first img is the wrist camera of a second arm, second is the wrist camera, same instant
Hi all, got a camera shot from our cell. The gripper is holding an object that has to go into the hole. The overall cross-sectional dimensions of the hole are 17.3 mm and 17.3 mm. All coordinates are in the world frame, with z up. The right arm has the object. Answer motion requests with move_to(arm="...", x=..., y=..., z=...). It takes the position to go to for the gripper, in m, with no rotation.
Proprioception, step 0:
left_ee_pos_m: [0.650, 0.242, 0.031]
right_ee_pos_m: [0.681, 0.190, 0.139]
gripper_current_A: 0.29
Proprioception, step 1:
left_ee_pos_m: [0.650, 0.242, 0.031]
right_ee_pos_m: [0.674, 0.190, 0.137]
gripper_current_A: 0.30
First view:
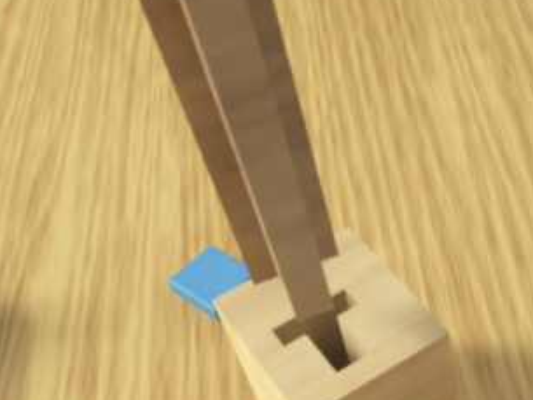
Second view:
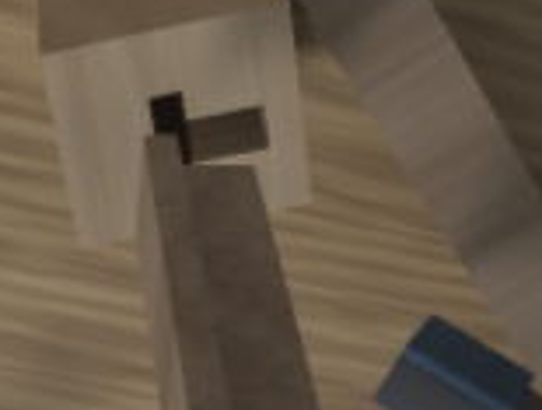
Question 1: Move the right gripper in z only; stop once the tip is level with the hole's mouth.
move_to(arm="right", x=0.674, y=0.190, z=0.124)

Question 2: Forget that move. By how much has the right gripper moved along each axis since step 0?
[-0.007, 0.000, -0.002]

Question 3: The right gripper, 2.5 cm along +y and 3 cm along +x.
move_to(arm="right", x=0.704, y=0.215, z=0.137)
